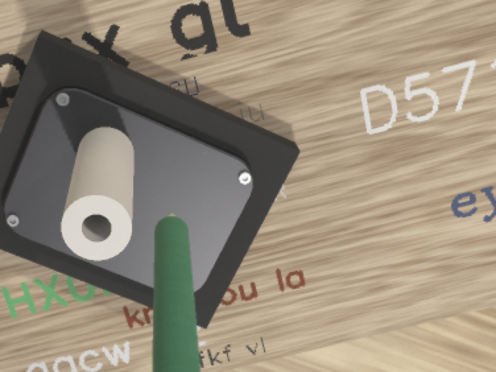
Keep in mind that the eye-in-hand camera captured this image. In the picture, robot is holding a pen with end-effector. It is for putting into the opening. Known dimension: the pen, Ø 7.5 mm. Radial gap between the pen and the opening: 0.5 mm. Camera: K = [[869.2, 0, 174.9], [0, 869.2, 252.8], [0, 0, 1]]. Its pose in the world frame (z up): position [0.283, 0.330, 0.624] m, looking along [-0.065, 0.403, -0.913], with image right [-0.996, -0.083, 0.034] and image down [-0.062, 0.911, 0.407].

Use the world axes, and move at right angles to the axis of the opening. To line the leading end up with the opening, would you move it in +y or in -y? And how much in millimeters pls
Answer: +y, 20.1 mm

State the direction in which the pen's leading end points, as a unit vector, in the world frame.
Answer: [-0.02, 0.03, -1.00]

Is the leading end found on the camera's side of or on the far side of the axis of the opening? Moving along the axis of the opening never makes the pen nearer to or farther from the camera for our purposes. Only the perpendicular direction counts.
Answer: Camera's side

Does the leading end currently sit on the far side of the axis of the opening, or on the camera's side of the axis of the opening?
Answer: Camera's side

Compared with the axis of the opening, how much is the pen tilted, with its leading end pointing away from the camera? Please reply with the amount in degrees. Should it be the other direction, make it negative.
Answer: 1.9

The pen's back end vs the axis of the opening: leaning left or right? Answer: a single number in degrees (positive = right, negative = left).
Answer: -1.1

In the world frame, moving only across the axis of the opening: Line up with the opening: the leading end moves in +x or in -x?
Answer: +x

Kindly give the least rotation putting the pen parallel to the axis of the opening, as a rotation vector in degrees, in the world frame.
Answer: [-2, -1, 0]

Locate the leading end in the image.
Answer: (170, 213)

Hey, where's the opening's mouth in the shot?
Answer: (96, 228)

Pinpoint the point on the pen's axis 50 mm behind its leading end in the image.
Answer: (174, 307)

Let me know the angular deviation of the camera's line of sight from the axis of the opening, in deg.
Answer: 22.5 degrees

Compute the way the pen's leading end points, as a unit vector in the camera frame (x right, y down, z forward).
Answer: [-0.02, -0.38, 0.93]

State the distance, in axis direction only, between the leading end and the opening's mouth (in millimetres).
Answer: 36.9 mm

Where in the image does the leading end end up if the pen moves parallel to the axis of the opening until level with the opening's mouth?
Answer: (166, 163)

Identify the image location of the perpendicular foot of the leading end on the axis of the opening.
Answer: (89, 286)
